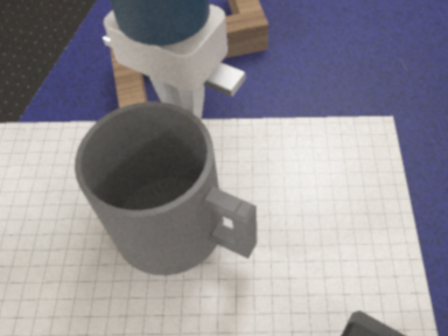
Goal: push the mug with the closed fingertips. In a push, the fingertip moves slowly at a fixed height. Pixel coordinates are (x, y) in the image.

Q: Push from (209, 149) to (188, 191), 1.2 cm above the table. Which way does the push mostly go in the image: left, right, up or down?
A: down

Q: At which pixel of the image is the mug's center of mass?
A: (168, 201)

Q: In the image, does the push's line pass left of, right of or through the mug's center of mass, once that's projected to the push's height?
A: Through it

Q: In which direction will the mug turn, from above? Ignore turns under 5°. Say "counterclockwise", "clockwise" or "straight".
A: straight
